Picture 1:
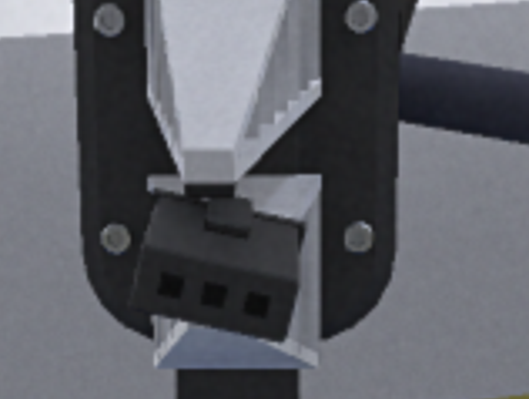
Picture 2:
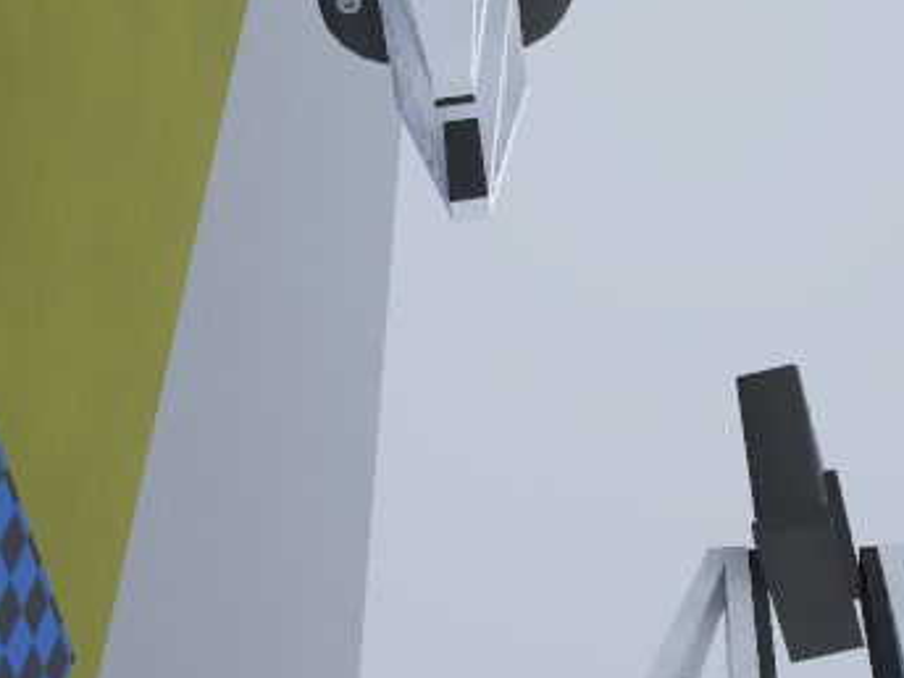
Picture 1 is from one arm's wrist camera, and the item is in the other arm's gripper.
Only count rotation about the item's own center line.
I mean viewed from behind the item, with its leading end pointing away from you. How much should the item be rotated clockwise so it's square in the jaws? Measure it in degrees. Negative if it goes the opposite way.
13.4
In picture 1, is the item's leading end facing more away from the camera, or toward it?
Toward
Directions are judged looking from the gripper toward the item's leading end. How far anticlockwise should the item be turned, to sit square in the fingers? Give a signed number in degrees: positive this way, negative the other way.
-13.4
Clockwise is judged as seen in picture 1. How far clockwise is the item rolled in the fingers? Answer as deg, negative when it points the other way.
13.4
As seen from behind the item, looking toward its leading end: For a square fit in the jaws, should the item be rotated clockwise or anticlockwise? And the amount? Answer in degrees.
Clockwise, 13.4°
